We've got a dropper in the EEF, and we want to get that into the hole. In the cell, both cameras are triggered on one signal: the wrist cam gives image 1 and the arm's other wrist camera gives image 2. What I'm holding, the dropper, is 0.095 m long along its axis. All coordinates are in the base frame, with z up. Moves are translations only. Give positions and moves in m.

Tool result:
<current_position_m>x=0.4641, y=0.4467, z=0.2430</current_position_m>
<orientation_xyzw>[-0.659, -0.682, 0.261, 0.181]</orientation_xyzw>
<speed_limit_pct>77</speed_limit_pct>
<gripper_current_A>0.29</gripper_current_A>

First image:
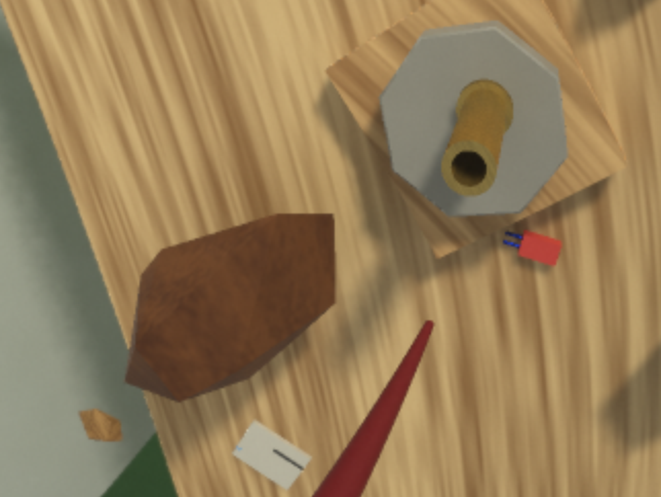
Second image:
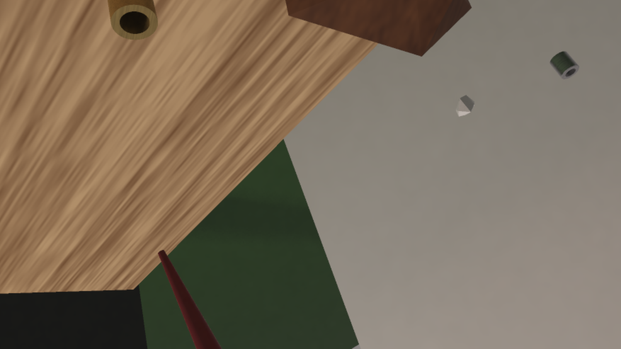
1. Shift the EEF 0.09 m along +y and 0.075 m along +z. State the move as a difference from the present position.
x=0.0000, y=0.0900, z=0.0750
